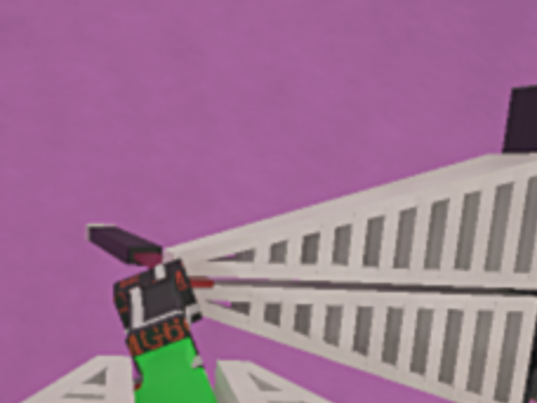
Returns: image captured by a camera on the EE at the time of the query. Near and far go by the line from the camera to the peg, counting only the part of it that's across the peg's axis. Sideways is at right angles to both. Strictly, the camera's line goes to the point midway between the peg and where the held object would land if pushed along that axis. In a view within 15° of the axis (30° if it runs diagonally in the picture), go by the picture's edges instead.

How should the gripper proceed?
Swing the held piece's back end 10° up in the image and 6° farther from the camera, pivoting on its leading end. Twist it 23° clockwise, as seen from its back end. Move the held piece 6.6 mm up in the image and 8.3 mm farther from the camera. Then push it straight on.
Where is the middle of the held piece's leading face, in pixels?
(155, 293)
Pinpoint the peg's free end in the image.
(200, 285)
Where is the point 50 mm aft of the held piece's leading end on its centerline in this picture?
(167, 367)
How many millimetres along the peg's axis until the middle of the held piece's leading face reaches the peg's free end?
2.0 mm
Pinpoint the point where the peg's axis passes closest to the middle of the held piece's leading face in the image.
(202, 286)
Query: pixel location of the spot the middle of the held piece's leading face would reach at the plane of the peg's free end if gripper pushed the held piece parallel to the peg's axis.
(153, 292)
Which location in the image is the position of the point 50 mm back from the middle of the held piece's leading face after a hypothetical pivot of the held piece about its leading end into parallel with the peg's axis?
(220, 338)
